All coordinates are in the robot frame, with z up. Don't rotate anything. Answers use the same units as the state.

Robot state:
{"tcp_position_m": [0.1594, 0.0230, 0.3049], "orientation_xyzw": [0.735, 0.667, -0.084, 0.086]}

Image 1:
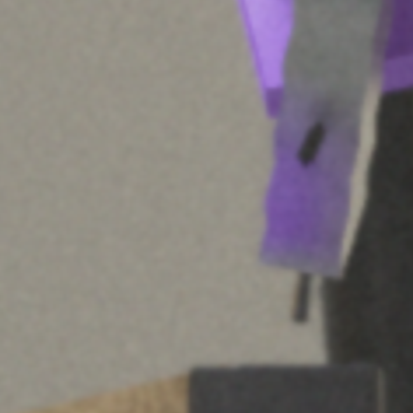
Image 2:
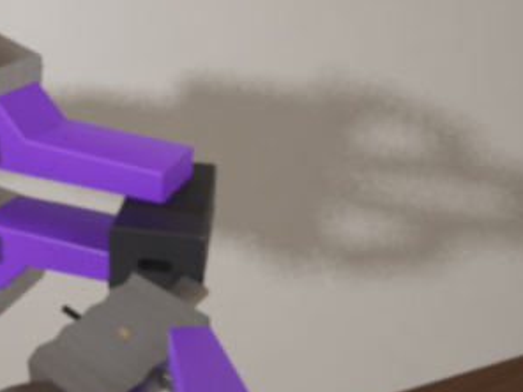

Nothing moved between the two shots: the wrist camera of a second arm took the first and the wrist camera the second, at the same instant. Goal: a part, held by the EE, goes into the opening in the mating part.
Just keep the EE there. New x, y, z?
[0.1594, 0.0230, 0.3049]
